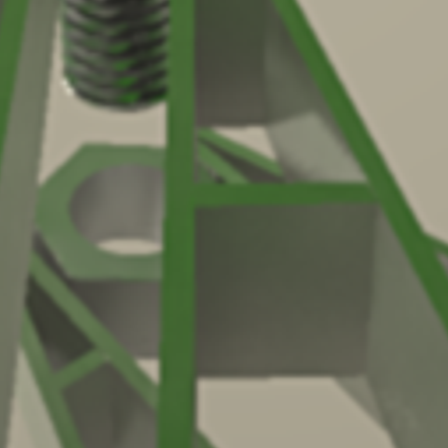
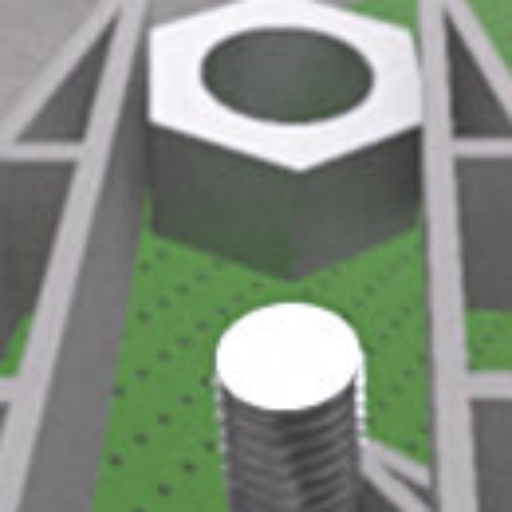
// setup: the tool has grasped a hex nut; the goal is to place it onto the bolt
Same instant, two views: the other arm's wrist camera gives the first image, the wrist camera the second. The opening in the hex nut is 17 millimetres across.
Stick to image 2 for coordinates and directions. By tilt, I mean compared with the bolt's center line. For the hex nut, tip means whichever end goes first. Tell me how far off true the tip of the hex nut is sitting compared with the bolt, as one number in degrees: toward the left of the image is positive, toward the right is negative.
5°
